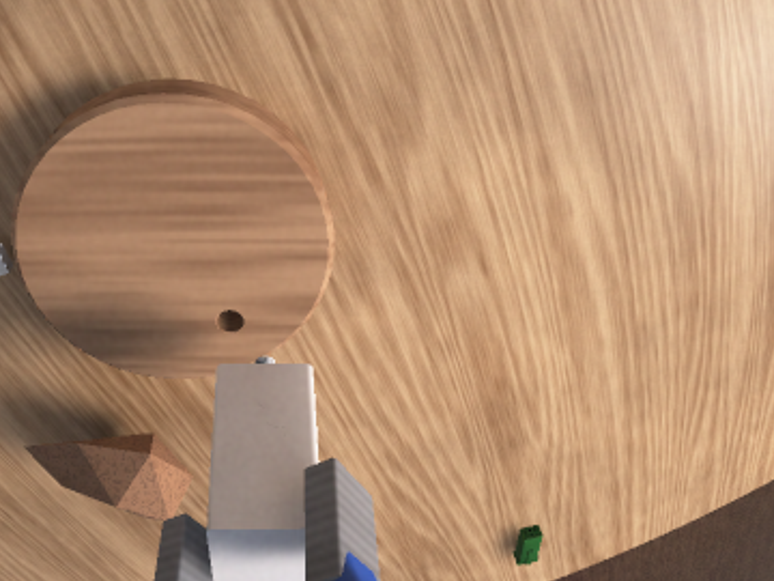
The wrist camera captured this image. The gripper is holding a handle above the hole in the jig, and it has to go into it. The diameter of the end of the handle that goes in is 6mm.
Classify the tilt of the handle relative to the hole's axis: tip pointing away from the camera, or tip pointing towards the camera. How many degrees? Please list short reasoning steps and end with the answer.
Tip at (265, 363)
50 mm back along its center line: (265, 513)
If it were straight, that would be at (273, 510)
The difference has a component of 2.2 px away from the camera
At about 2.74 px/mm, that's 2.2 / 2.74 = 0.8 mm
Its back end leans asin(0.8 / 50) = 1° that way, so its tip points towards the camera
Answer: 1° towards
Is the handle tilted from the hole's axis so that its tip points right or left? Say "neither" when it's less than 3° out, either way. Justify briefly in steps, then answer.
Tip at (265, 363)
50 mm back along its center line: (265, 513)
If it were straight, that would be at (273, 510)
The difference has a component of 8.0 px left
At about 4.62 px/mm, that's 8.0 / 4.62 = 1.7 mm
Its back end leans asin(1.7 / 50) = 2° that way, so its tip points right
Answer: neither
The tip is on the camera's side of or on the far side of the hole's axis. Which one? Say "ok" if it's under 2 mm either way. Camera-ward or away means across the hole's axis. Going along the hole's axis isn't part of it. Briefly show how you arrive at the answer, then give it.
Tip at (265, 363), hole at (229, 321)
Gap along the axis ≈ 13.4 mm
Pushed straight in, it lands at (263, 333)
Its miss has a component of 12.7 px away from the camera
Scale that way ≈ 2.8 px/mm
Offset = 12.7 / 2.8 = 4.5 mm
Answer: far side
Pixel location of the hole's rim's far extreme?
(230, 332)
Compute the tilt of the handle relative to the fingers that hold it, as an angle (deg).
2
